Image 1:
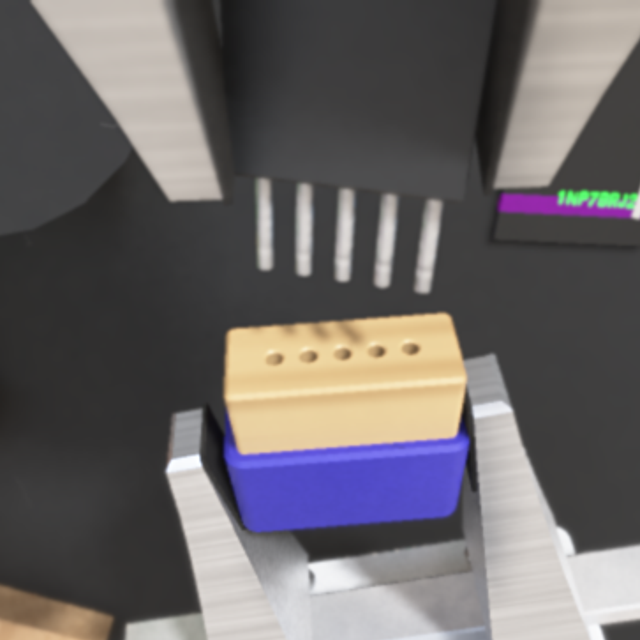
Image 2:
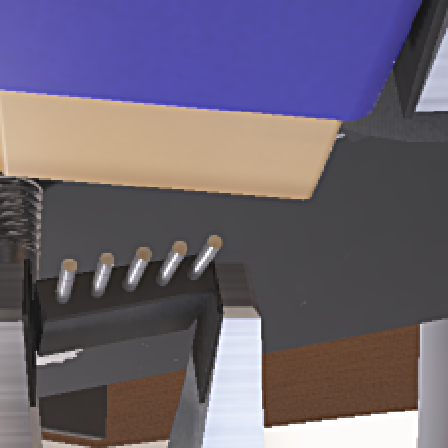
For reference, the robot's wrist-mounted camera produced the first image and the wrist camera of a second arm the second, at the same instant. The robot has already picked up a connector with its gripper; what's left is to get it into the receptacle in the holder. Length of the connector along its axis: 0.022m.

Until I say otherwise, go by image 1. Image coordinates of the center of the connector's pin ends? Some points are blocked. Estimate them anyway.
(342,277)

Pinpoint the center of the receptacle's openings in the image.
(342,352)

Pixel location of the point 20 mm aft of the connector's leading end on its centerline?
(358,9)

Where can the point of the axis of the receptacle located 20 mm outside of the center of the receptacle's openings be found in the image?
(336,173)

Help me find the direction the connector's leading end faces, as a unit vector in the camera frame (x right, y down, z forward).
[-0.05, 0.80, 0.60]

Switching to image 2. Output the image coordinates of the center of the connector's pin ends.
(144,253)

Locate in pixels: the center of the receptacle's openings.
(158,143)

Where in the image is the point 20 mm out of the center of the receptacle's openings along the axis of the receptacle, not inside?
(137,286)

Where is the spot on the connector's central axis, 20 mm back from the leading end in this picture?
(113,320)

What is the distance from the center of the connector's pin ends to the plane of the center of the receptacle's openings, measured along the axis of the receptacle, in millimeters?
11 mm

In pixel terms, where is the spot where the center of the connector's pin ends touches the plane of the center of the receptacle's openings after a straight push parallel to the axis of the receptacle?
(157,164)

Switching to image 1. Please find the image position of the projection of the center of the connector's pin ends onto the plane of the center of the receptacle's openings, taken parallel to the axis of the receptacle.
(344,368)

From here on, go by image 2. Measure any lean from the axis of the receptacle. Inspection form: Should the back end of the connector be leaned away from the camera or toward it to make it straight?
The back end should be leaned 13° toward the camera.

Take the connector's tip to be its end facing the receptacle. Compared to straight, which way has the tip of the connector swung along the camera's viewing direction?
Toward the camera

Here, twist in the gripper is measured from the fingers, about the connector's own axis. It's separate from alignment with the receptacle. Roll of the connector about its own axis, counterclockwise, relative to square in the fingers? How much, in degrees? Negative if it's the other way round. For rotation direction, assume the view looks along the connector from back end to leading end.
-12

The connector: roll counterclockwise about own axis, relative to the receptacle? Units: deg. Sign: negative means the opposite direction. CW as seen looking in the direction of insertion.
-17

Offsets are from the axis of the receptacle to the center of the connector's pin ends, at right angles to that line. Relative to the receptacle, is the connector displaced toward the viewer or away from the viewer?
Toward the viewer

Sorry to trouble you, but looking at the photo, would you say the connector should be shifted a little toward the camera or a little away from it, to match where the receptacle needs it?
away

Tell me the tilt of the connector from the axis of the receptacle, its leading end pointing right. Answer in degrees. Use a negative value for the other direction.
7
